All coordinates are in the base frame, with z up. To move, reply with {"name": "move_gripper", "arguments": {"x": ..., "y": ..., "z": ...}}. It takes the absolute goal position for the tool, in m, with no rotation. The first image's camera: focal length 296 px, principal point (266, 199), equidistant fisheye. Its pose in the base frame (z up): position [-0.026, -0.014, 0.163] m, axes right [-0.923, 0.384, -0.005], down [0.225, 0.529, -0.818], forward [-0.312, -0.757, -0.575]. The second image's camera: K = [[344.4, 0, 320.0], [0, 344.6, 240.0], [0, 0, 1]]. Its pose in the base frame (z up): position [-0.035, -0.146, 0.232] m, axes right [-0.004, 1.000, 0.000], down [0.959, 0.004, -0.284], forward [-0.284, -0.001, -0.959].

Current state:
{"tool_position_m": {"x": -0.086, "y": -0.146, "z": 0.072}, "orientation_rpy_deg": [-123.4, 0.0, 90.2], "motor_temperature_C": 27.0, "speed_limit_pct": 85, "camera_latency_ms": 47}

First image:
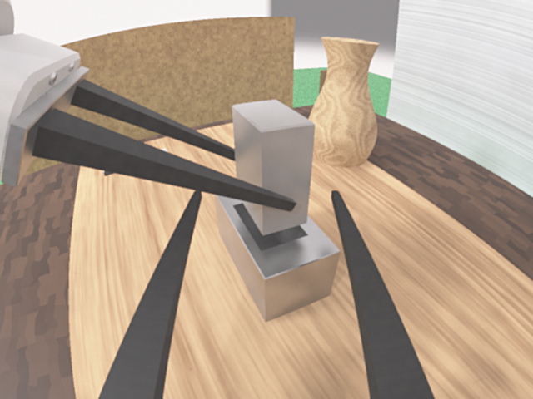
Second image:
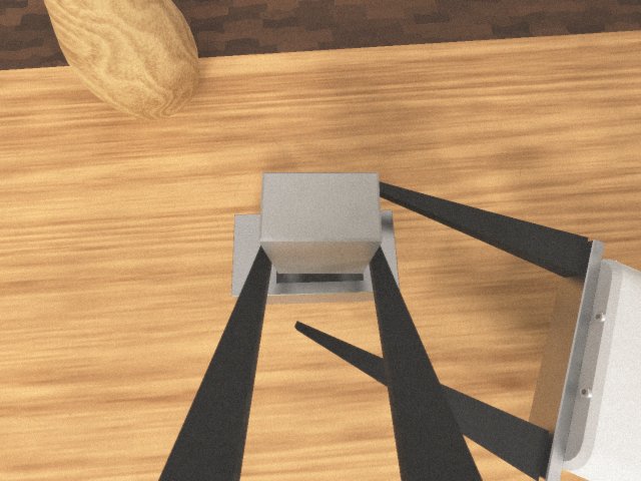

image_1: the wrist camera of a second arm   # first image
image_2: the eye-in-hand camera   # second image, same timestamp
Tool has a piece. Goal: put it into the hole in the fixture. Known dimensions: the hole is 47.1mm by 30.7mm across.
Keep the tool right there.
{"name": "move_gripper", "arguments": {"x": -0.086, "y": -0.146, "z": 0.072}}
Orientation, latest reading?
[-123.4, 0.0, 90.2]
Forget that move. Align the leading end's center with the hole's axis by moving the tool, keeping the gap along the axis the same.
{"name": "move_gripper", "arguments": {"x": -0.085, "y": -0.147, "z": 0.072}}
